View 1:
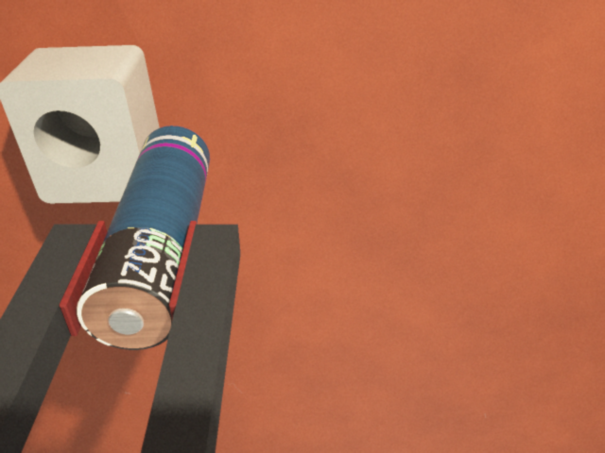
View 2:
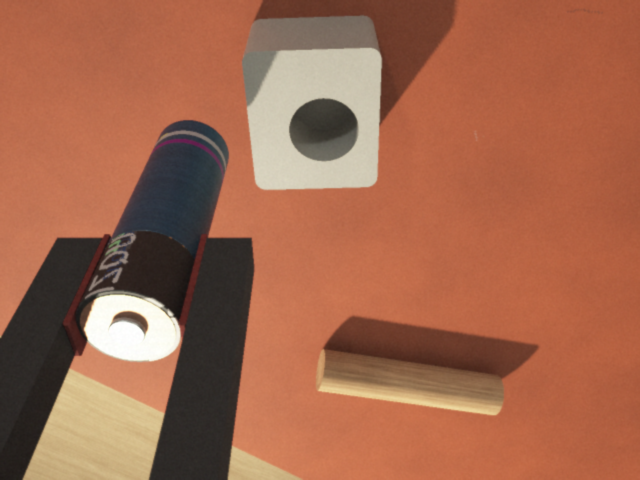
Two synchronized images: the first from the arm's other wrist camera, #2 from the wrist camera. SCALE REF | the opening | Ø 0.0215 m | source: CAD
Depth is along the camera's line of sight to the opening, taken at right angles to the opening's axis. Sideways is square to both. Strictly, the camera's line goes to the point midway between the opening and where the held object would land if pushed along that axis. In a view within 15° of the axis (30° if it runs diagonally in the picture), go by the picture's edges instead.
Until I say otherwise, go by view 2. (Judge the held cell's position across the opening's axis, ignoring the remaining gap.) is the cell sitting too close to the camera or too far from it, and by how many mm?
too far from the camera, 8.4 mm
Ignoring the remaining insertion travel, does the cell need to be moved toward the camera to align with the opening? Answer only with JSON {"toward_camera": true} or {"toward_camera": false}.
{"toward_camera": true}
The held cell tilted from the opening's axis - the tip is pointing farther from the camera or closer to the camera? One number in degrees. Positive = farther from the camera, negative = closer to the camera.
-1
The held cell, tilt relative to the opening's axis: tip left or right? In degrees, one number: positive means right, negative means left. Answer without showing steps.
1
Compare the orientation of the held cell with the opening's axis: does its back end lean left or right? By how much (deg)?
1° left
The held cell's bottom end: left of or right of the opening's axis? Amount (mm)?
37.5 mm left
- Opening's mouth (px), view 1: [67, 140]
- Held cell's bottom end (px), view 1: [176, 155]
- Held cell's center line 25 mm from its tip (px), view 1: [162, 200]
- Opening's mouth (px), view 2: [323, 130]
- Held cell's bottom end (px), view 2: [193, 151]
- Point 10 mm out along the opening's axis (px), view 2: [324, 146]
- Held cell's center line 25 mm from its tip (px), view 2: [175, 200]
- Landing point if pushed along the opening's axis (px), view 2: [199, 133]
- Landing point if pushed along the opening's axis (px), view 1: [182, 137]
